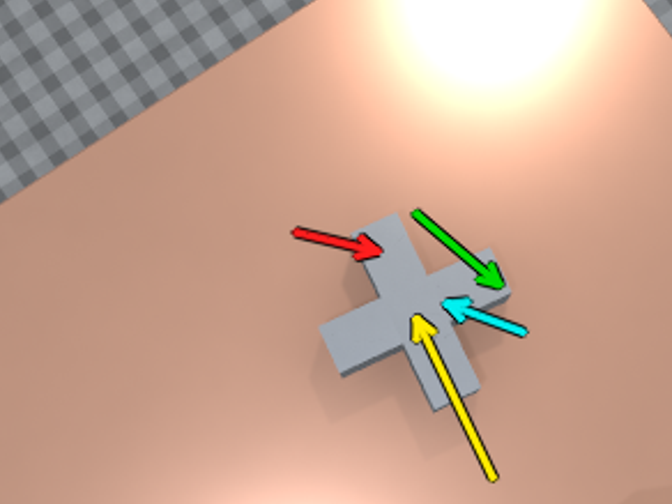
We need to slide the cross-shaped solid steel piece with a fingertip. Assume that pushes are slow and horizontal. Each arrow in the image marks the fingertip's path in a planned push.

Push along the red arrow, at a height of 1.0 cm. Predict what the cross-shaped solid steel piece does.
It slides, and turns clockwise by about 10° (seen from above).
